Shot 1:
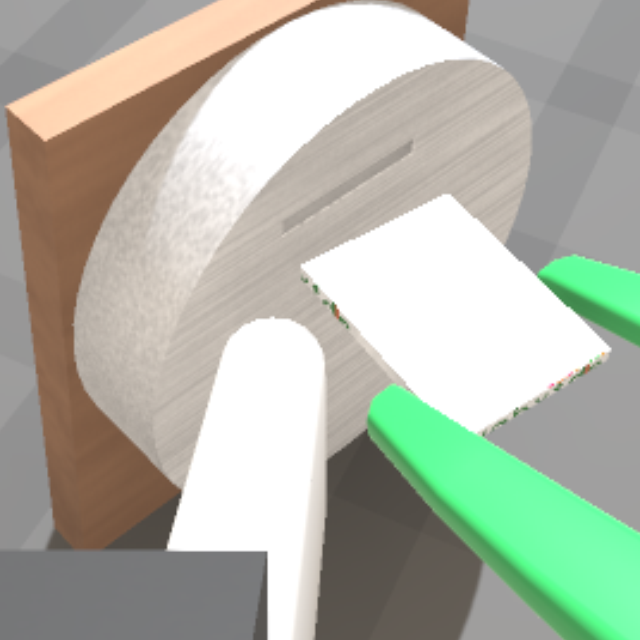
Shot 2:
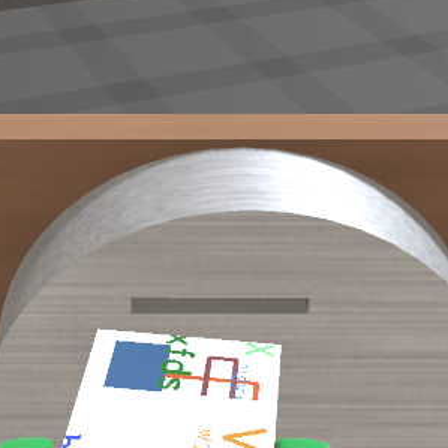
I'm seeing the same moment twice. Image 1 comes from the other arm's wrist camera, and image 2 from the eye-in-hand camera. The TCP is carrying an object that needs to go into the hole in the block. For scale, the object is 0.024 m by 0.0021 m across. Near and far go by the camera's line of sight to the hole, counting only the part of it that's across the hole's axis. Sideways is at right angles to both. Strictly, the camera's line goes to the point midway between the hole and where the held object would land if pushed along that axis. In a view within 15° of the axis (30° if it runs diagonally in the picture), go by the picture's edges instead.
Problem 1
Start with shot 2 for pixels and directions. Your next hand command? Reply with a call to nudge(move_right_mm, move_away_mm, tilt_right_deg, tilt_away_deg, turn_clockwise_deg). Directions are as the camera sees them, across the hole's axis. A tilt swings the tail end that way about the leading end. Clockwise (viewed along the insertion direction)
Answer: nudge(4.5, 1.4, 8, 0, 0)
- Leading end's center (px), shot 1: (375, 233)
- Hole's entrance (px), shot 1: (350, 185)
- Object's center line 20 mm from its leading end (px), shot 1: (472, 332)
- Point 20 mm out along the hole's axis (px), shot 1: (457, 267)
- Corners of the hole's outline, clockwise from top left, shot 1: (284, 221), (414, 139), (412, 153), (283, 235)
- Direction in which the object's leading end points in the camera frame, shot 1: [-0.60, -0.53, 0.60]
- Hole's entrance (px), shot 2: (220, 307)
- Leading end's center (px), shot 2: (188, 342)
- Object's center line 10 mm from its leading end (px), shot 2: (179, 393)
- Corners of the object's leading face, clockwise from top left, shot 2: (98, 328), (281, 343), (280, 356), (98, 341)
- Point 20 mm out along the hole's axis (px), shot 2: (227, 404)
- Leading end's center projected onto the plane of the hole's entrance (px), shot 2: (187, 300)
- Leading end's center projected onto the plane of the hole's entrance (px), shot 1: (327, 195)
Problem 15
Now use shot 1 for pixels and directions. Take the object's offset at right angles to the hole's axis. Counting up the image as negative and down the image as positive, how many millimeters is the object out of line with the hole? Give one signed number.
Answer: +3.0 mm
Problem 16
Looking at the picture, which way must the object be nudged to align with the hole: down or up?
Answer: Up
